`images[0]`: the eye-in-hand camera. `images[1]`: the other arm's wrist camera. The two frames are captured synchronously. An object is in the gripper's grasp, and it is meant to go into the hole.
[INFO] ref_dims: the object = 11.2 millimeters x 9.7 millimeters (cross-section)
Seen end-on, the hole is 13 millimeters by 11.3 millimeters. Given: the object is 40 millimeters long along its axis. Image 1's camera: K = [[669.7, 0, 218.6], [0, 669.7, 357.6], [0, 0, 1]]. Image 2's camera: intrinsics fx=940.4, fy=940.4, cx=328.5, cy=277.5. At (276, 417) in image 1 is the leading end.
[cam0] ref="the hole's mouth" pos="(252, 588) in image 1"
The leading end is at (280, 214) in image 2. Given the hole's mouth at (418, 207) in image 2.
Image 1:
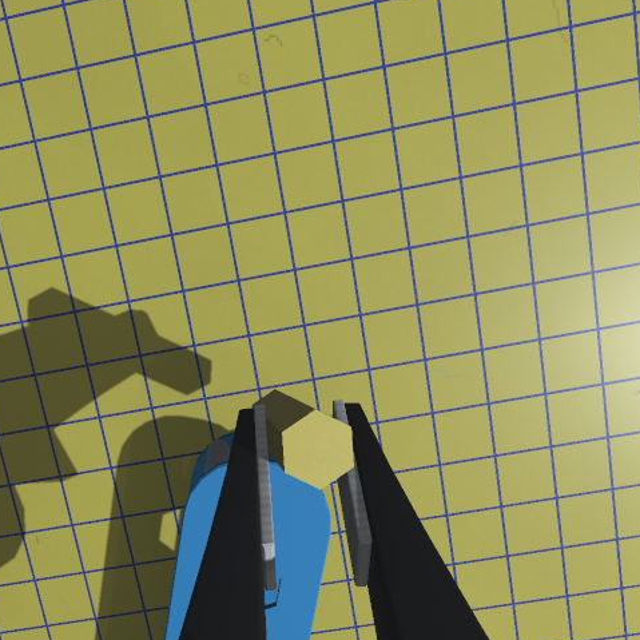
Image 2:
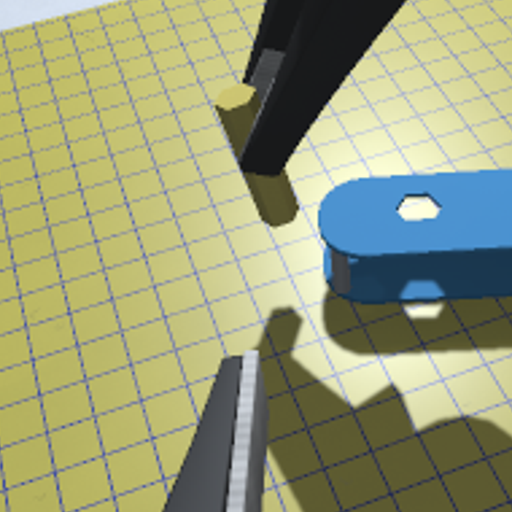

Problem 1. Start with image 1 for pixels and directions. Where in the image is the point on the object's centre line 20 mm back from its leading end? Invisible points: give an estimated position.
(293, 430)
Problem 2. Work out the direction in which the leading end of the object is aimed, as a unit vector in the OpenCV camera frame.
[-0.06, -0.02, 1.00]
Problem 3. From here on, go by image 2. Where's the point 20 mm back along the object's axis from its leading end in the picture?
(258, 158)
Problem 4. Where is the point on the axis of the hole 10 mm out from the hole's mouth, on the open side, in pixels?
(418, 181)
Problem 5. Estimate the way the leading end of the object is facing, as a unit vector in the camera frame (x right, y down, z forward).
[0.25, 0.69, 0.68]
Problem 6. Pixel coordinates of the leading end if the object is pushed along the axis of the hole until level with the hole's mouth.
(281, 219)
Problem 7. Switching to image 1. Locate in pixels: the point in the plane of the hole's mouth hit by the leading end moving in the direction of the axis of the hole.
(276, 414)
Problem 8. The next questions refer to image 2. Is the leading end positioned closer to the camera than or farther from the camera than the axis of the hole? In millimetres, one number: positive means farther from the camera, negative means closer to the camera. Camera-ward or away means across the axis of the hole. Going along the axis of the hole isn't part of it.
0
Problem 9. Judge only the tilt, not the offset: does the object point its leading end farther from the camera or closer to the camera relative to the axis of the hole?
Closer
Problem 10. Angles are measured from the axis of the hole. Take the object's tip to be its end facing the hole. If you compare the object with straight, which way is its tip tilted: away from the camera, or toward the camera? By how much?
Toward the camera, 4.7 degrees
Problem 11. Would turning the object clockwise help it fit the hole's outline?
Yes.
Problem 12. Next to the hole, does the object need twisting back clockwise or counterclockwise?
clockwise
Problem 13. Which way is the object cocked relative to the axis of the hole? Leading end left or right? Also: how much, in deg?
10.3° right
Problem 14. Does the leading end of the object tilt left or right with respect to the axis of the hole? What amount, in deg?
10.3° right
